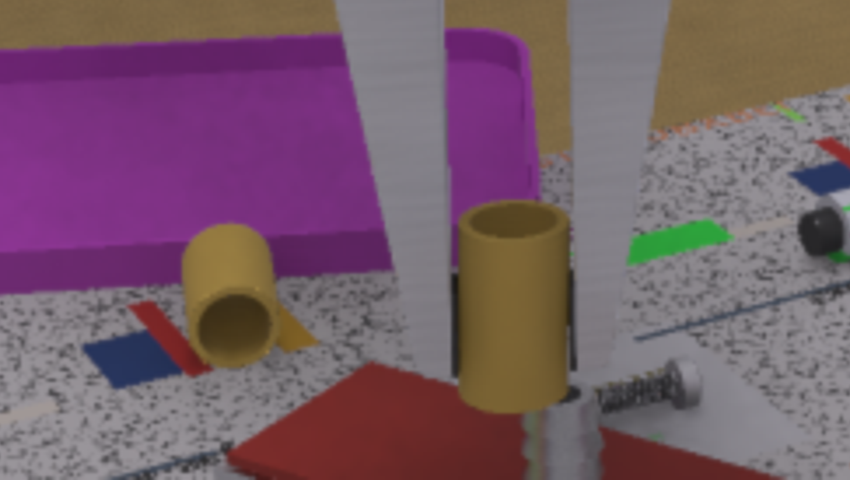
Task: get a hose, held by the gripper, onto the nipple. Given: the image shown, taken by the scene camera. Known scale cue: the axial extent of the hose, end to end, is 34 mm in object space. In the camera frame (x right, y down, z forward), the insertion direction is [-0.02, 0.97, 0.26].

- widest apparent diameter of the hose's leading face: 110 px
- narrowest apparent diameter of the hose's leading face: 48 px
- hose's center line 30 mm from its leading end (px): (513, 240)
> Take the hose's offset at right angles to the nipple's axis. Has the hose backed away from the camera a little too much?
No
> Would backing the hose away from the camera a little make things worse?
No
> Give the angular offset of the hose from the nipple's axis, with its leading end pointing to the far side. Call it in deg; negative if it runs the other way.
-1.6
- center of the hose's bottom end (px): (514, 389)
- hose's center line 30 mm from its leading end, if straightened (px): (510, 242)
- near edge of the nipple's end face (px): (561, 409)
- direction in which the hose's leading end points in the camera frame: [-0.04, 0.97, 0.23]
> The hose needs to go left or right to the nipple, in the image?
Right
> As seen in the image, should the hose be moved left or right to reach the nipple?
Right
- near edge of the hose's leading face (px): (514, 414)
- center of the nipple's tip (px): (561, 394)
